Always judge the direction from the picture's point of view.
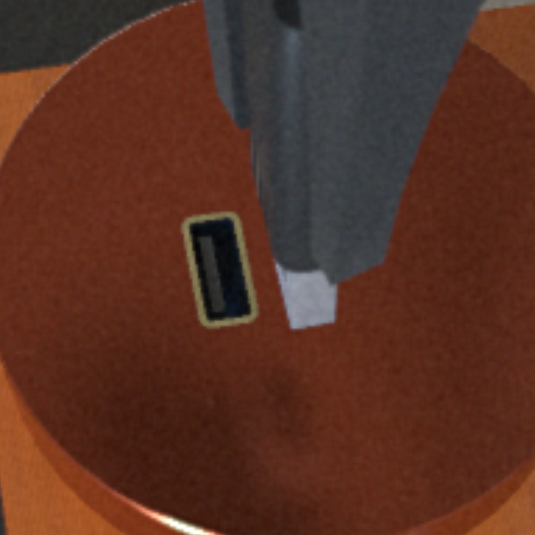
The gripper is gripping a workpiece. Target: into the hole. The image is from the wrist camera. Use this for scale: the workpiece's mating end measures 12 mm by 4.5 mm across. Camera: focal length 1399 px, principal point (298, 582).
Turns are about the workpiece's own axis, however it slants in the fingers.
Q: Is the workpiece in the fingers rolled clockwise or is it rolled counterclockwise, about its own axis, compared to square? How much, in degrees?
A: Clockwise, 15 degrees
